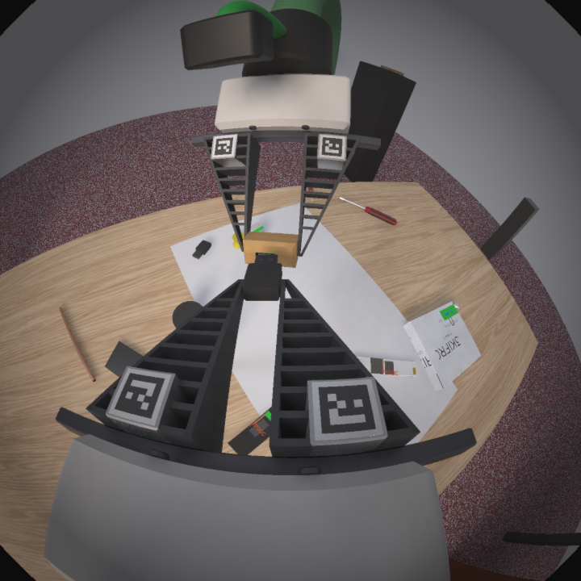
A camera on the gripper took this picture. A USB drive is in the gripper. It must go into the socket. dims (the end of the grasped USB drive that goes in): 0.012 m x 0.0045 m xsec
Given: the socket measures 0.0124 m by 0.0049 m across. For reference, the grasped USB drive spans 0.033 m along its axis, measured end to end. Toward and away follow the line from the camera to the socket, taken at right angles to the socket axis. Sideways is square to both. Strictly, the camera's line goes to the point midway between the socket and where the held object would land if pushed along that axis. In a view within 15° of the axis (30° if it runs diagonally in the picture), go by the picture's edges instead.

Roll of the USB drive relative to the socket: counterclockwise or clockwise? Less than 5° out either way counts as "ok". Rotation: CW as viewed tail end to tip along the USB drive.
ok

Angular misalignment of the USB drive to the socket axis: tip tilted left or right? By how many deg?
7.4° left

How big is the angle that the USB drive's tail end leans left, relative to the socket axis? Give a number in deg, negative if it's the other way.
-7.4

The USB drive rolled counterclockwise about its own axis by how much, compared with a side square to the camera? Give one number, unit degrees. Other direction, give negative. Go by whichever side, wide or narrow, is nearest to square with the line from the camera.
11.8

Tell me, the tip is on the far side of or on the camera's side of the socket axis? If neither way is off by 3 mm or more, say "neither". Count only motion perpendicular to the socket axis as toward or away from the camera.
Camera's side
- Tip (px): [267, 258]
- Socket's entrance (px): [265, 256]
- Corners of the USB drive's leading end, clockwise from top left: [256, 254], [278, 254], [278, 261], [256, 261]
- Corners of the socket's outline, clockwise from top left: [255, 252], [275, 254], [275, 261], [256, 259]
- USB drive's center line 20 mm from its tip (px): [263, 278]
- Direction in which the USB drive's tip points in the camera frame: [0.00, -0.60, 0.80]
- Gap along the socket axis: 16.3 mm
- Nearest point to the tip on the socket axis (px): [258, 270]
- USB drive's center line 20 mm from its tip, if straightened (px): [258, 277]
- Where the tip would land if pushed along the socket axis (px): [273, 245]
